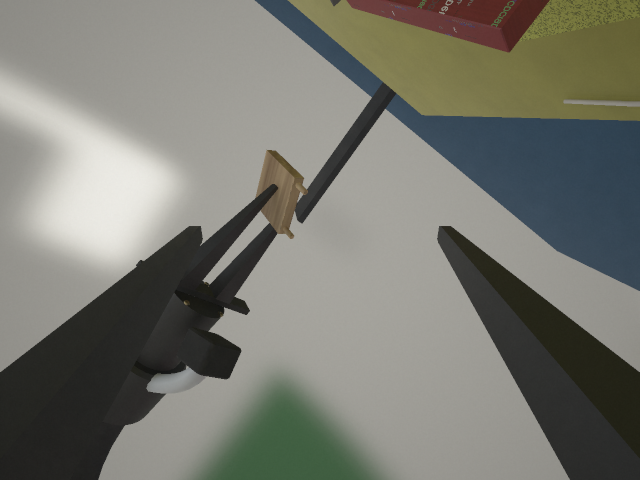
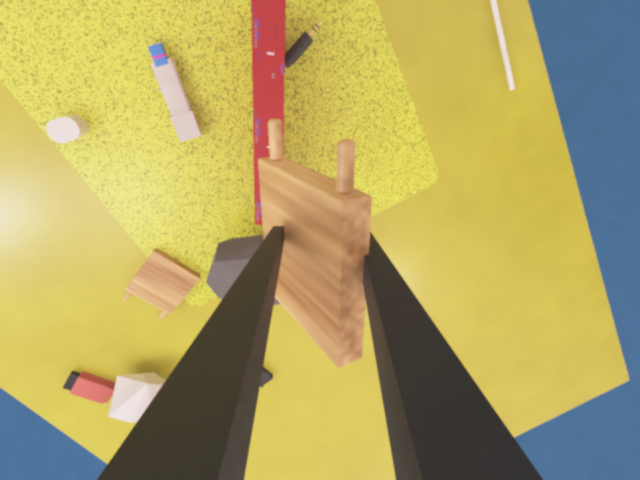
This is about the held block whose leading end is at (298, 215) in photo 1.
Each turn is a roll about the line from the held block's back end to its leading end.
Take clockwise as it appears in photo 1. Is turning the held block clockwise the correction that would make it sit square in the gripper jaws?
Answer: Yes
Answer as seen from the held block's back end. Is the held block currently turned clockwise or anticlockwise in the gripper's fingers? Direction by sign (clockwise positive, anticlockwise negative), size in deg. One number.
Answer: 32
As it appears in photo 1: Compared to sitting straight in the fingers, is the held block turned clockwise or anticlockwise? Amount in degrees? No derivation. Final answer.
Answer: Anticlockwise, 32°
